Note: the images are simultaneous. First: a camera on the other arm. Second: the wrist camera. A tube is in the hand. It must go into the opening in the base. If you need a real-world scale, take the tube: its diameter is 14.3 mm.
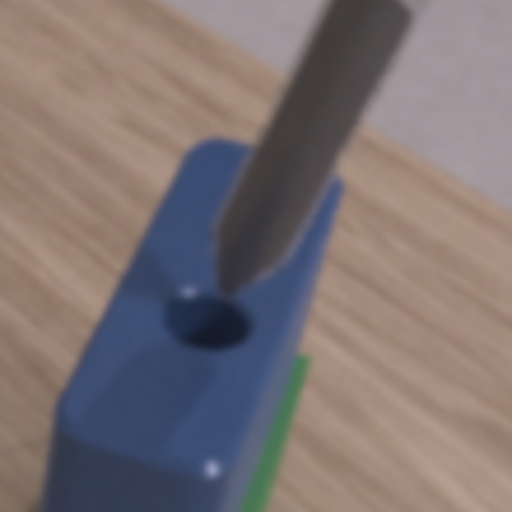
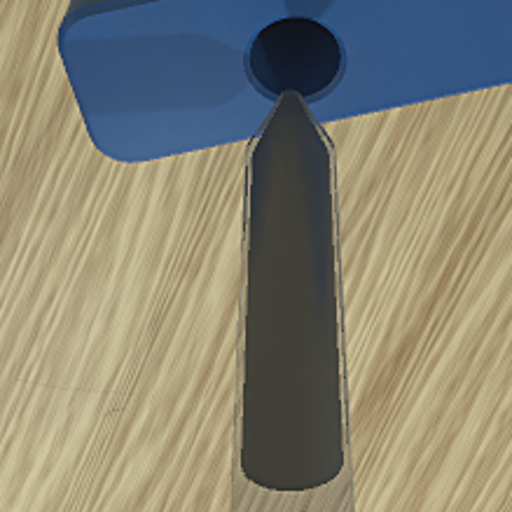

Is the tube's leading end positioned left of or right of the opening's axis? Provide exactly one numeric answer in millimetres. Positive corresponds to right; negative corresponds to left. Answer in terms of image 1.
2.1
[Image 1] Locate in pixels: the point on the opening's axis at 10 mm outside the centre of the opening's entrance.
[216, 275]
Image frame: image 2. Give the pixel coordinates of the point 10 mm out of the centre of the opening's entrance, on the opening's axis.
[295, 91]
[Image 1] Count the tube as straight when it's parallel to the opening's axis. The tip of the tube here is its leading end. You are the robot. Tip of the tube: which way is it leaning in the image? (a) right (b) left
b
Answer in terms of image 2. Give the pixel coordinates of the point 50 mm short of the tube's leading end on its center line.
[291, 368]
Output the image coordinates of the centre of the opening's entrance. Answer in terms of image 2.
[295, 60]
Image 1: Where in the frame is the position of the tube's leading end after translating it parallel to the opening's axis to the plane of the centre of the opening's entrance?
[216, 326]
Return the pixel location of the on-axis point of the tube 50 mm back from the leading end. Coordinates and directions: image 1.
[339, 72]
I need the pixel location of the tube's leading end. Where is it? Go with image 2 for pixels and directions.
[290, 98]
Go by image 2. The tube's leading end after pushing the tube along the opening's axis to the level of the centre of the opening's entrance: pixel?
[290, 73]
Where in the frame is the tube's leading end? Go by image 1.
[224, 292]
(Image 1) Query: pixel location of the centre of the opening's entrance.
[206, 318]
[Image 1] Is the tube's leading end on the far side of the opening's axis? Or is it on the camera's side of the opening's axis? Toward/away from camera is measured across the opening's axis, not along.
Camera's side
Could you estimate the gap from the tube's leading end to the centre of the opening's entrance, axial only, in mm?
7.9 mm
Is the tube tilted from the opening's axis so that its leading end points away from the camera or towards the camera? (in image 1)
Away
